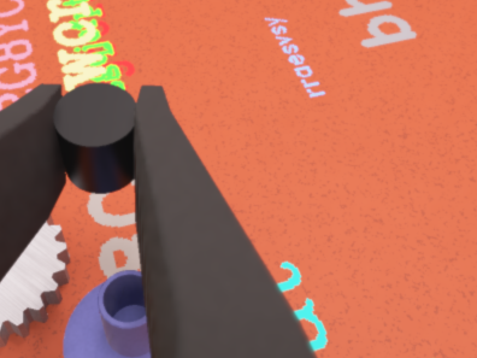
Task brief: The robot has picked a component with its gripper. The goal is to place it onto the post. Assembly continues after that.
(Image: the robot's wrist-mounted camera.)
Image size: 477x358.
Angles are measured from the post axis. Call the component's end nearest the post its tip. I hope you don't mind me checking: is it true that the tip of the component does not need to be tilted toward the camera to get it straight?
No
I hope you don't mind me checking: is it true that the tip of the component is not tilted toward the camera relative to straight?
Yes
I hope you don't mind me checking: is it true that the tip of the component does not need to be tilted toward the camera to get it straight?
No
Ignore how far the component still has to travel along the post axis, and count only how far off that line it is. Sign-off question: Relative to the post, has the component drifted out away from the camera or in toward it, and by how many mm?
Out away from the camera, 30.1 mm
